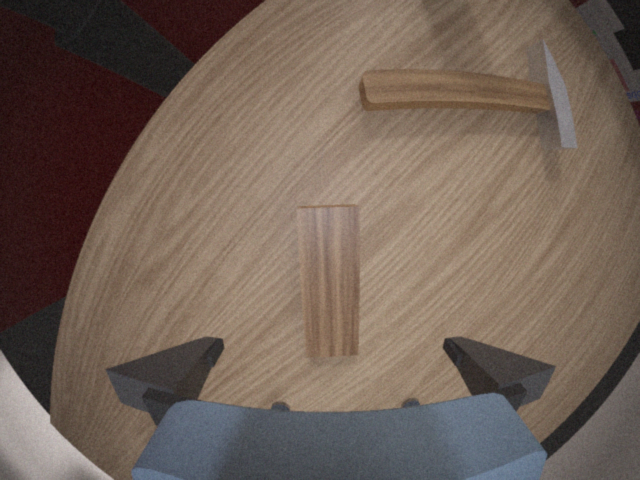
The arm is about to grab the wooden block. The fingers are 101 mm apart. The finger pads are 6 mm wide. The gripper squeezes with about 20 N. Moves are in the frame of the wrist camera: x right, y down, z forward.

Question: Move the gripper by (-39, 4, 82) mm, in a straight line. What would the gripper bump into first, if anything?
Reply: The wooden block

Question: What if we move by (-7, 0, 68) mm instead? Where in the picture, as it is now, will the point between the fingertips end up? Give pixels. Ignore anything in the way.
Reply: (320, 309)

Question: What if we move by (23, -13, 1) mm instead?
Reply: (389, 318)

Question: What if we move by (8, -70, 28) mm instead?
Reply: (348, 195)

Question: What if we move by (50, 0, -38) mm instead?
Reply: (485, 378)

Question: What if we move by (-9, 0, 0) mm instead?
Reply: (314, 349)

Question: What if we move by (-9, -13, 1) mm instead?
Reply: (315, 320)

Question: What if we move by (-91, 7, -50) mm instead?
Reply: (89, 390)
